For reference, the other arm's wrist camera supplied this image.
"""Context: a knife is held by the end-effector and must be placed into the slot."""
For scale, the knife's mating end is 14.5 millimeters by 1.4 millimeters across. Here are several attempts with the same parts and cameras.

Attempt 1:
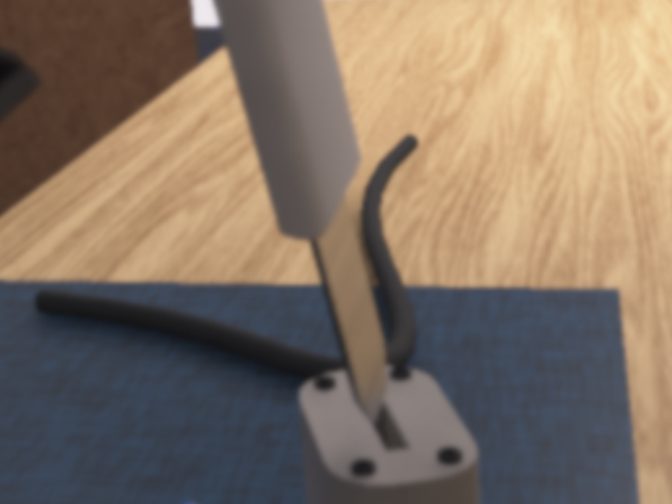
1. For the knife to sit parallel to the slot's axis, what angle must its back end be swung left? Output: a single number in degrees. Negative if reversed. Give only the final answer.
-9
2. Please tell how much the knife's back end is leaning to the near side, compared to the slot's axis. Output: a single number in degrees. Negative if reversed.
15
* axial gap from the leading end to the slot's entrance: 5.0 mm

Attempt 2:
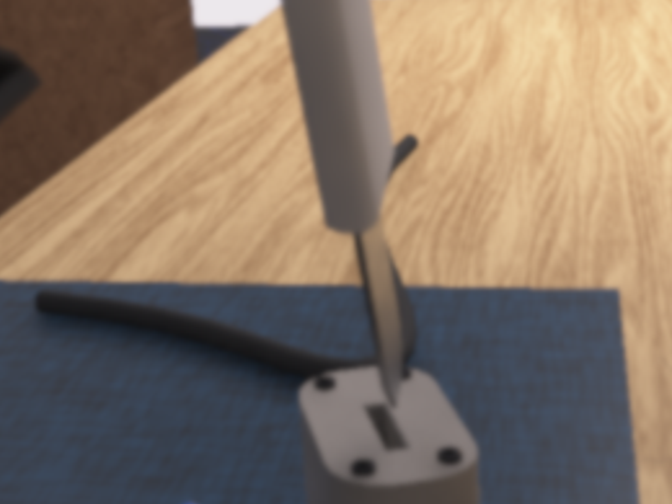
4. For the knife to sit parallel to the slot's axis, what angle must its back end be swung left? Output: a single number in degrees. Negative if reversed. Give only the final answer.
-6
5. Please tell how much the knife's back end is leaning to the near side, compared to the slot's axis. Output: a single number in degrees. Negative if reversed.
19
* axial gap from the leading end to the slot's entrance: 6.6 mm

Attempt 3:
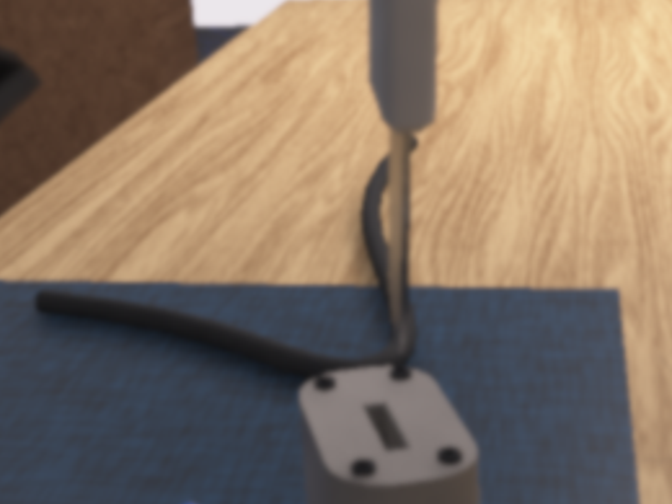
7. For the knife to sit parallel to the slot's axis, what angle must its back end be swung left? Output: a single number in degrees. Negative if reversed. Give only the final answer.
3
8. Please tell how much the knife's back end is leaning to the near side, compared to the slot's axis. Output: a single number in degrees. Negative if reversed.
9
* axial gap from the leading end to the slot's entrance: 16.0 mm

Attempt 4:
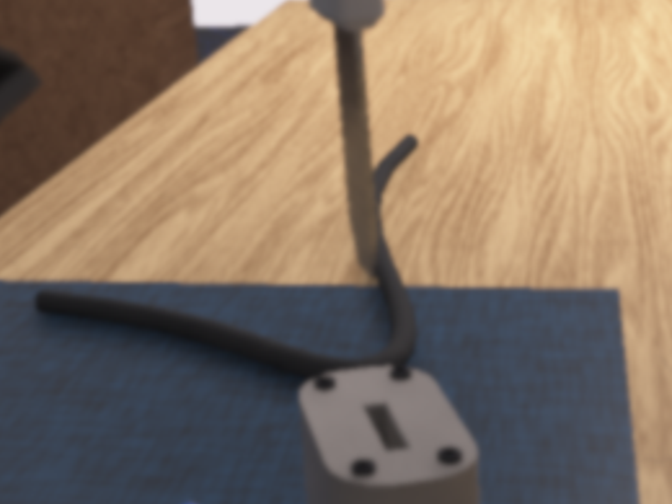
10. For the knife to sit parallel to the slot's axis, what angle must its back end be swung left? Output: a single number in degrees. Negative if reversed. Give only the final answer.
-1
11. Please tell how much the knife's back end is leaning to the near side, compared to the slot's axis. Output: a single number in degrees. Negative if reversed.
-2
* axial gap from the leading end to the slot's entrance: 27.9 mm

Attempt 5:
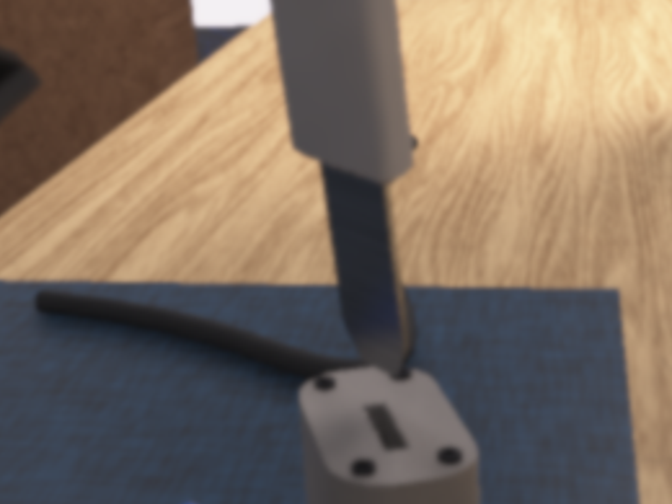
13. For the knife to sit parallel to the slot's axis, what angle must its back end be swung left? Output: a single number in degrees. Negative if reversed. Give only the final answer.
-4
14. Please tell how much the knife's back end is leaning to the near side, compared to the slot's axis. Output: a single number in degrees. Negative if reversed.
13
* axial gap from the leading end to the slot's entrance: 5.9 mm

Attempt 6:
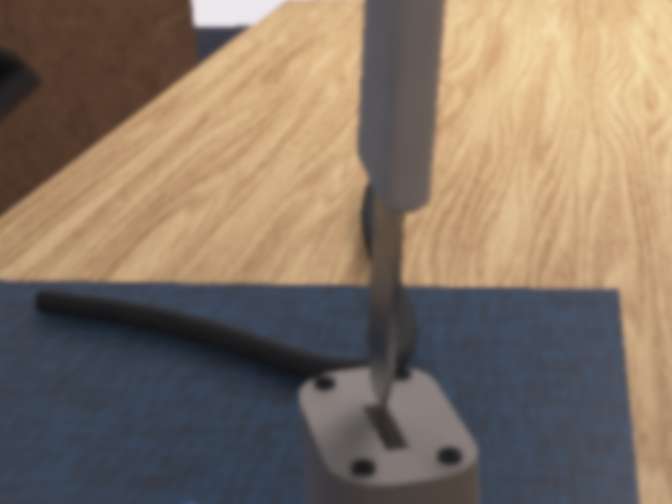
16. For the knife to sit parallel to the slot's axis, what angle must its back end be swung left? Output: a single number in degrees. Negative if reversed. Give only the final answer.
5
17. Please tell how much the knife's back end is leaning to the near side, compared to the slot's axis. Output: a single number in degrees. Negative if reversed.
10
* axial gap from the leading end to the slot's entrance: 1.8 mm
